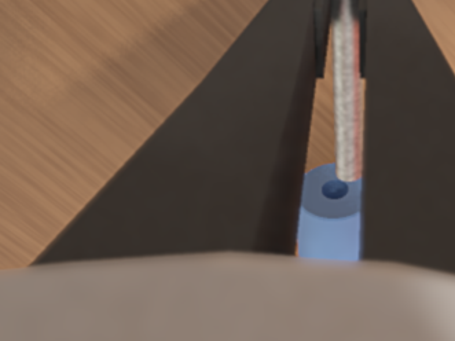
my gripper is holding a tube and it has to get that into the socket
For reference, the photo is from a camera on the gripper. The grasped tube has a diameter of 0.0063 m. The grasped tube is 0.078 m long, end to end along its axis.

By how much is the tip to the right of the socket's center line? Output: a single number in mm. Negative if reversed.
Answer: 3

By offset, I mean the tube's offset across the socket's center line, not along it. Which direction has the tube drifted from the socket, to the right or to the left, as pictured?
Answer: It has drifted to the right.

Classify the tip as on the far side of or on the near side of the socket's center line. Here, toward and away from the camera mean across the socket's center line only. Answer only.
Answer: Near side

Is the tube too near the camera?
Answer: Yes

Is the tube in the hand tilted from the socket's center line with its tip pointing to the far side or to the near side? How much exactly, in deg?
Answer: 0°
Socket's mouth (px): (335, 189)
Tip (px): (349, 171)
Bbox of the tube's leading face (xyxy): [335, 161, 363, 181]

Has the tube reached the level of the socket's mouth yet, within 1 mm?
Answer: No
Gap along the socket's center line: 12 mm
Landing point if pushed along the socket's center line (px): (350, 211)
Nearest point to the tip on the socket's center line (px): (333, 150)
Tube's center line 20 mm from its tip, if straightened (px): (348, 97)
